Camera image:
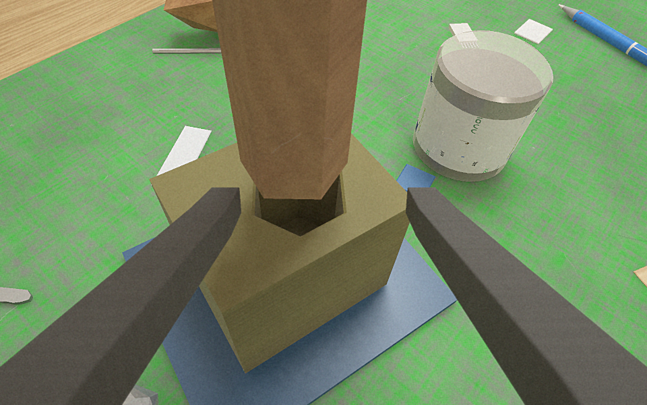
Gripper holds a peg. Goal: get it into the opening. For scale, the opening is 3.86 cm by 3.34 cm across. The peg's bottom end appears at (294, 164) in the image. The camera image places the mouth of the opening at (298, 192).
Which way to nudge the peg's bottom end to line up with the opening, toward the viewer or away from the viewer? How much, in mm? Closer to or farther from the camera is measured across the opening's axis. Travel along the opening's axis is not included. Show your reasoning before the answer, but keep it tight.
Lower end at (294, 164), opening at (298, 192)
Gap along the axis ≈ 17.8 mm
Pushed straight in, it lands at (294, 194)
Its miss has a component of 2.3 px toward the viewer
Scale that way ≈ 2.08 px/mm
Offset = 2.3 / 2.08 = 1.1 mm
Answer: 1.1 mm away
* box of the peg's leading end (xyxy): [247, 133, 340, 198]
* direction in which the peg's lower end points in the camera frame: [-0.04, 0.59, 0.80]
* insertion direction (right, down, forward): [-0.04, 0.59, 0.81]
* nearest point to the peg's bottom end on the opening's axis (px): (298, 161)
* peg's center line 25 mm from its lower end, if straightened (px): (293, 109)
